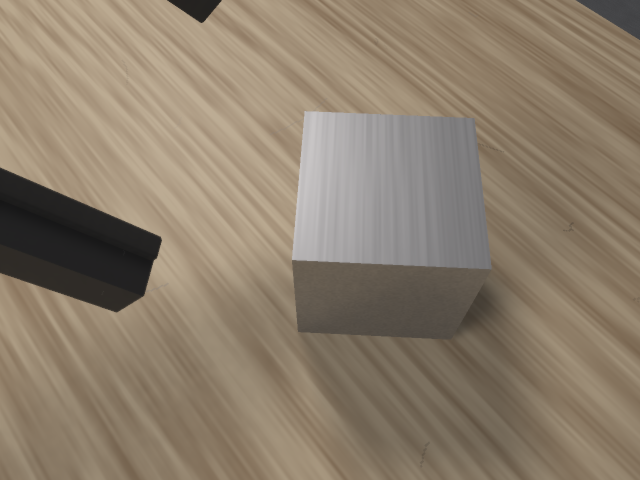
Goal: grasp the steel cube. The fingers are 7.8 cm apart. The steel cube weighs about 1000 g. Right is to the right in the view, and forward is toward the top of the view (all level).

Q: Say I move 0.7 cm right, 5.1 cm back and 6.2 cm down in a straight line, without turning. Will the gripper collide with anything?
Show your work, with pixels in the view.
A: Path of the gripper's tip: (186, 111) to (230, 386)
Height above the table: 7.3 cm to 1.1 cm
Nothing is in the way.
Answer: No
